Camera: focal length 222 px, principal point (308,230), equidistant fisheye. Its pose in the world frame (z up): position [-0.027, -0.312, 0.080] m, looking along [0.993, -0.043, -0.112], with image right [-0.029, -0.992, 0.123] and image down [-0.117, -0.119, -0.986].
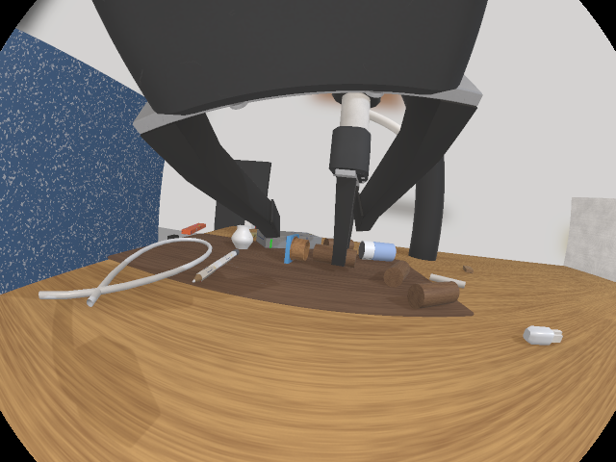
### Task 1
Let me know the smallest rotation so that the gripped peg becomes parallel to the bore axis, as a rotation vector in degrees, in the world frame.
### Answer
[0, 0, 0]

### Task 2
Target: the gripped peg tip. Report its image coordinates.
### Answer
(315,252)

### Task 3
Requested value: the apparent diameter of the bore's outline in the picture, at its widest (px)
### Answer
17

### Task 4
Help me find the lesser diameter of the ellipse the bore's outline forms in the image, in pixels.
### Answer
4

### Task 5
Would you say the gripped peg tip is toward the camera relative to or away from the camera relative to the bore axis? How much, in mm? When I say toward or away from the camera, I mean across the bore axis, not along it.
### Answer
Hard to tell from this view: somewhere between 11.0 mm toward and 12.0 mm away. I'd look again from closer, or from another side.

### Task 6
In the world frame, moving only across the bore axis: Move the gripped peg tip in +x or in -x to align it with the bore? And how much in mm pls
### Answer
Unclear from this view: somewhere between 17.0 mm -x and 3.0 mm +x. A closer look or another angle would help.

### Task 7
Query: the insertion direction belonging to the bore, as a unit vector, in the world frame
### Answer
[0.30, 0.95, 0.00]

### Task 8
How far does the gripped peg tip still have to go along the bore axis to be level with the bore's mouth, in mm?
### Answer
11.9 mm

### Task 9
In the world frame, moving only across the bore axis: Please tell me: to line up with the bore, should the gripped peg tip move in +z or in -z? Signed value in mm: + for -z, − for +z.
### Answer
-0.1

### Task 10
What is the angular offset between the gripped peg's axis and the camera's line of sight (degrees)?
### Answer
78

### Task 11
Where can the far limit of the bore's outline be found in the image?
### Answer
(308,251)

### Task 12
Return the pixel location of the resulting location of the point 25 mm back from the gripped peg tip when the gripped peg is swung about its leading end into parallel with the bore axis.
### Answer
(332,255)

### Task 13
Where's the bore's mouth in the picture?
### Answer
(306,250)

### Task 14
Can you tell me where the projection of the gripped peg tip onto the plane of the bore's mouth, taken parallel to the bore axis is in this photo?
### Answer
(306,250)

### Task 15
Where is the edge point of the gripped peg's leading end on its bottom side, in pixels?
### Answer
(313,260)
